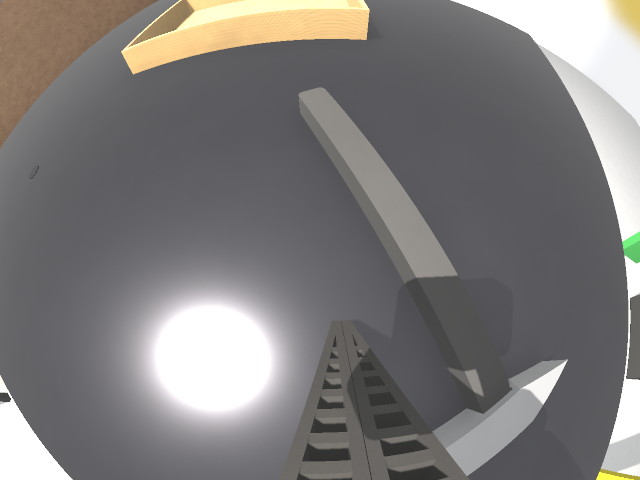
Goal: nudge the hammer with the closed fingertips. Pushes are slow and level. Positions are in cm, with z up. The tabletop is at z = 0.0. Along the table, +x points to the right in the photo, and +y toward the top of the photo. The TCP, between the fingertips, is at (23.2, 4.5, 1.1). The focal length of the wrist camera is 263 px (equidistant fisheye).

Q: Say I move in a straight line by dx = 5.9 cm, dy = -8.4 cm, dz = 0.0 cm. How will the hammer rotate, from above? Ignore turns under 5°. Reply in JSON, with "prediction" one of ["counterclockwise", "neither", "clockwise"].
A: {"prediction": "counterclockwise"}
